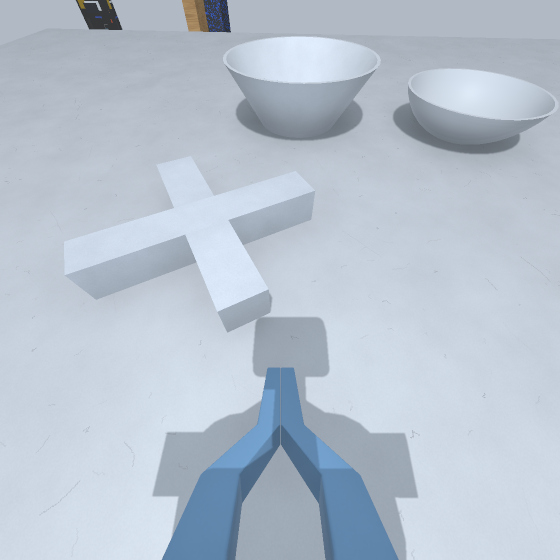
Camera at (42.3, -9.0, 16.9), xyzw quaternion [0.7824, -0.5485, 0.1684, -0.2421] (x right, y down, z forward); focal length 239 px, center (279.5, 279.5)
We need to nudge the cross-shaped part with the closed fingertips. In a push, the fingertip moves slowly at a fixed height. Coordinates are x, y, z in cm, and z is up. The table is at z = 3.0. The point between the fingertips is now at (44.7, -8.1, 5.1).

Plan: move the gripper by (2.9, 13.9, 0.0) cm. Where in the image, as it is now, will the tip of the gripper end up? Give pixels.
(93, 255)

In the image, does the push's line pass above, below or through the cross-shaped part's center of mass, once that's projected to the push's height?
Below it

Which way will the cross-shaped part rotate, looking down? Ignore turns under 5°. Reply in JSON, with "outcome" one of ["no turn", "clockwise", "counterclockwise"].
{"outcome": "clockwise"}

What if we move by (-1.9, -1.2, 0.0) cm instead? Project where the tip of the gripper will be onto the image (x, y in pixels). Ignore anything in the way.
(291, 433)
